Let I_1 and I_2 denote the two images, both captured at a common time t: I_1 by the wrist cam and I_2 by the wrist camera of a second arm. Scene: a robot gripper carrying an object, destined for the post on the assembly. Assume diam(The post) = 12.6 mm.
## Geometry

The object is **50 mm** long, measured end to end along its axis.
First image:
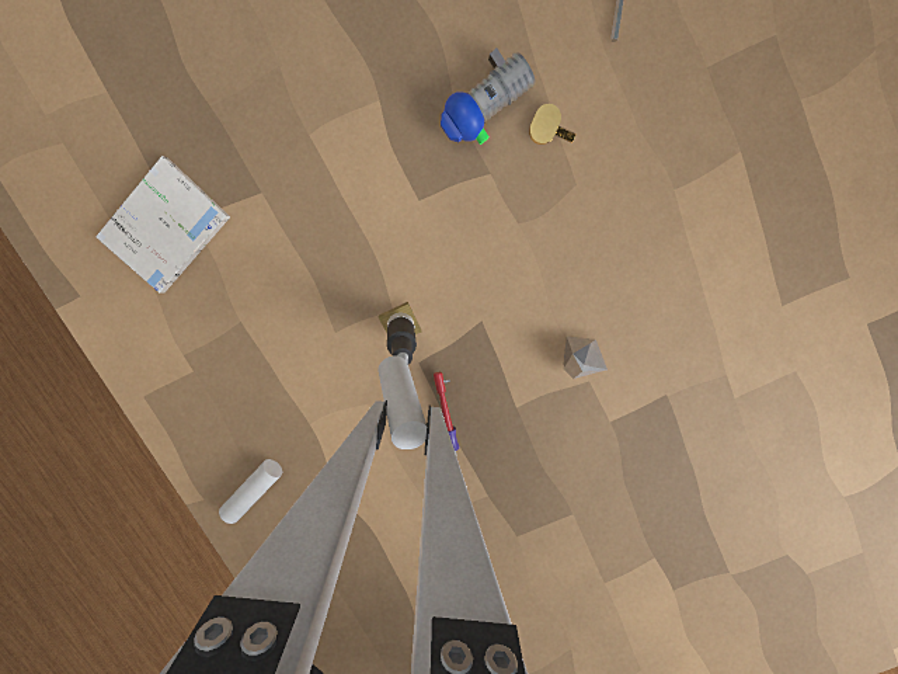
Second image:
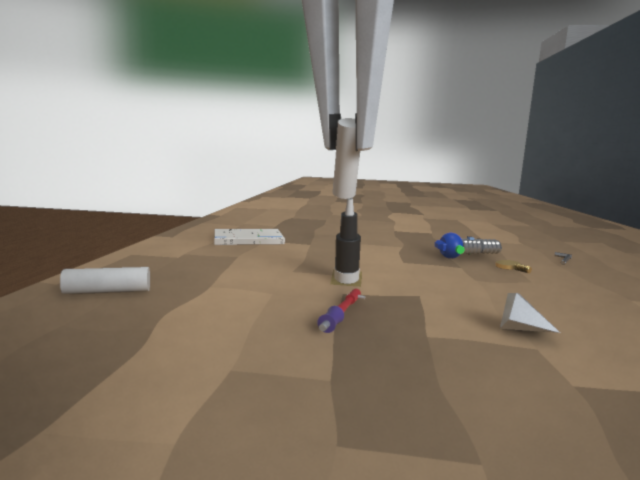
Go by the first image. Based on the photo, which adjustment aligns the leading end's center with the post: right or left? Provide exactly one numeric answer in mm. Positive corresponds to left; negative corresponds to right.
-5
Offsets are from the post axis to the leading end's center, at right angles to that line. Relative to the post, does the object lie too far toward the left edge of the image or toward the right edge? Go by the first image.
It lies too far toward the left edge.
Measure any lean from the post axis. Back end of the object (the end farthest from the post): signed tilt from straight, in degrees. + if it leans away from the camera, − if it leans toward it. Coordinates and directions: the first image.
8°
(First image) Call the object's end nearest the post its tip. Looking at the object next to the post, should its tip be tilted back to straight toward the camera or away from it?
Its tip should be tilted back away from the camera.
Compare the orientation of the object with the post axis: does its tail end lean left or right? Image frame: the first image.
right
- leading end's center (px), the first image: (393, 368)
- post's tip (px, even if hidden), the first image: (403, 366)
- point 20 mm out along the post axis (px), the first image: (404, 385)
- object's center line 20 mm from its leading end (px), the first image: (399, 391)
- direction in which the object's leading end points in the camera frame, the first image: [-0.24, -0.50, 0.83]
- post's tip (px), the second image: (349, 198)
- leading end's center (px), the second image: (343, 193)
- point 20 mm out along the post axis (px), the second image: (351, 170)
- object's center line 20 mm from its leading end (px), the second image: (346, 166)
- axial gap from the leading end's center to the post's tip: 3 mm
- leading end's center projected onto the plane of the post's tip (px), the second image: (343, 197)
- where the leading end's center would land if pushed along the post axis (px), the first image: (393, 366)
